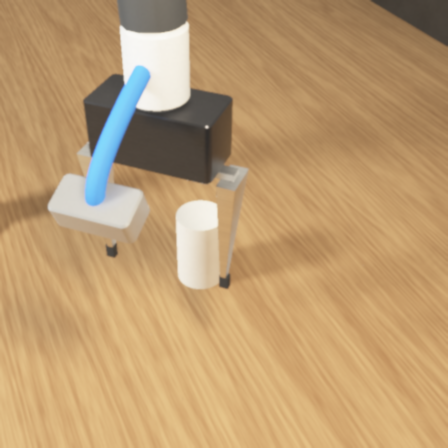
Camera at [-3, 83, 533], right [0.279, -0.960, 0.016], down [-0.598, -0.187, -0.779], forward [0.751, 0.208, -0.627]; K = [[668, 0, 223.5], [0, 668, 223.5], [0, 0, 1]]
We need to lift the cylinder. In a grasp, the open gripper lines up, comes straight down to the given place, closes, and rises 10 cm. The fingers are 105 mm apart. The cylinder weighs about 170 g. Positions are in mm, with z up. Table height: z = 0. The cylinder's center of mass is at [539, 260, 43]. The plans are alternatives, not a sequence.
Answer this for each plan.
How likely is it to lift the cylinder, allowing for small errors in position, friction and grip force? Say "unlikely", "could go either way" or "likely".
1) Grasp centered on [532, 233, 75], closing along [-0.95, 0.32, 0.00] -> unlikely
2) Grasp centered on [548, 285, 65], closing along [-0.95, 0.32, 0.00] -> unlikely
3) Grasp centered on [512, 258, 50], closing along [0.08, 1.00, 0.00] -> unlikely
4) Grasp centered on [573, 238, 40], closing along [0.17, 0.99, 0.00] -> unlikely
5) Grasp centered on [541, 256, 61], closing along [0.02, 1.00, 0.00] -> likely
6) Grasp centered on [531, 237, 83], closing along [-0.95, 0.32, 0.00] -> unlikely
